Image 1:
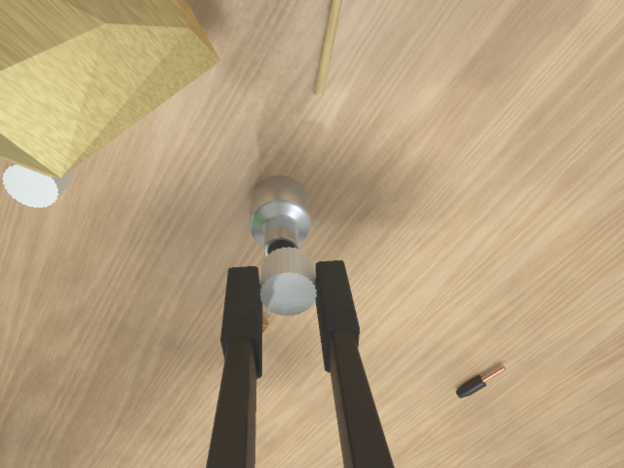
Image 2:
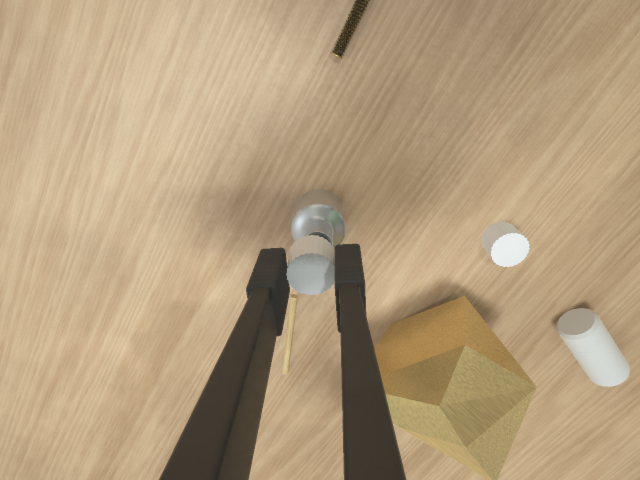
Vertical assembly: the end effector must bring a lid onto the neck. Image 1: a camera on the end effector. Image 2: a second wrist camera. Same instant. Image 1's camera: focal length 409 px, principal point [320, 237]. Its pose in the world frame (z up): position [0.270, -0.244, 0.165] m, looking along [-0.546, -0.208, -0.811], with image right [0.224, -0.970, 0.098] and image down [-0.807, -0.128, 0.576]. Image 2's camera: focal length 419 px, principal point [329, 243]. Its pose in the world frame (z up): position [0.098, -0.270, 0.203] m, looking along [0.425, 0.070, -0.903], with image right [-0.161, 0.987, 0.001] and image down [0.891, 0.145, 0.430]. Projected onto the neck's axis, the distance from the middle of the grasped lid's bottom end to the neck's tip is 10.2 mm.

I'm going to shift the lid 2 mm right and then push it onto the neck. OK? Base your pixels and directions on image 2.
No. Swing the lid's rear end 2.6° towards the camera, pivoting on its leading end. Then make that move, and guide it straight on.
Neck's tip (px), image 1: [281, 251]
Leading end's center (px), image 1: [287, 268]
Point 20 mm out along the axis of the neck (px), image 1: [282, 286]
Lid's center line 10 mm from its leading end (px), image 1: [288, 286]
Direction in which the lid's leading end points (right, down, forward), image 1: [-0.08, -0.54, 0.84]
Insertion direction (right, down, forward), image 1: [-0.10, -0.58, 0.81]
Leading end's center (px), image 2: [312, 255]
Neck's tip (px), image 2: [317, 245]
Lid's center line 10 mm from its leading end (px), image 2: [311, 268]
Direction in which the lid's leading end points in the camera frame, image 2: [-0.02, -0.47, 0.88]
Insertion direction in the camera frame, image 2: [0.00, -0.43, 0.90]
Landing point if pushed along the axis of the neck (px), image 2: [312, 244]
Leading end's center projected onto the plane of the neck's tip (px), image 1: [286, 251]

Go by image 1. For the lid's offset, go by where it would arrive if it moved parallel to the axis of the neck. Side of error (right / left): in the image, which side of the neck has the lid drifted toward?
Right

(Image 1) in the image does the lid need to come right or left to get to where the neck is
left
